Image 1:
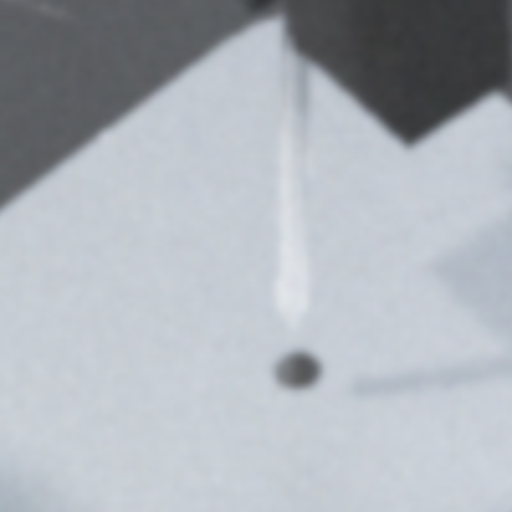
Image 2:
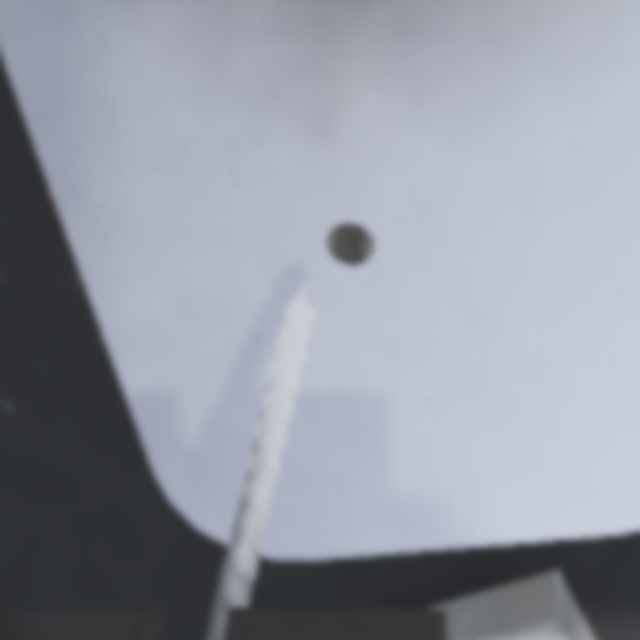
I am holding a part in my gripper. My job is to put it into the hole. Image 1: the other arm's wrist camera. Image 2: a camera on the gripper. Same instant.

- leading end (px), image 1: [292, 329]
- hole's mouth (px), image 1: [297, 370]
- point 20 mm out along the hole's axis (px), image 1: [283, 207]
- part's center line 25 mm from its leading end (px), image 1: [295, 112]
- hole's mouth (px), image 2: [350, 244]
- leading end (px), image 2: [306, 288]
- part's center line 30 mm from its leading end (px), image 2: [239, 567]
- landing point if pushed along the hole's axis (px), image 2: [319, 225]
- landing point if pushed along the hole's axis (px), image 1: [299, 399]

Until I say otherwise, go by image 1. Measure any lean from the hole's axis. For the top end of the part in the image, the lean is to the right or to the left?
right

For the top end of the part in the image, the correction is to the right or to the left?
left

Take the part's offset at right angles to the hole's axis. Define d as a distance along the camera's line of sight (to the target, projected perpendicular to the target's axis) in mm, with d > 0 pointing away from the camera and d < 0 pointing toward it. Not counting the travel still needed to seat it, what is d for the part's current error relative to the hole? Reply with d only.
-2.8

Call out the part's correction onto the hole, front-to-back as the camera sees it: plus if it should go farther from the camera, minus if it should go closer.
+2.8 mm

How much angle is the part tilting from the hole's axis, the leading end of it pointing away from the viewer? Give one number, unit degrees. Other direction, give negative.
0

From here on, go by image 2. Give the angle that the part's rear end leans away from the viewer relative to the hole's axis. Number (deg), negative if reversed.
3

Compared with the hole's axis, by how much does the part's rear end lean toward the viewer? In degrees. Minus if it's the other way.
-3

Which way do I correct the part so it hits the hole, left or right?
right

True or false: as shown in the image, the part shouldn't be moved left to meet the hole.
True
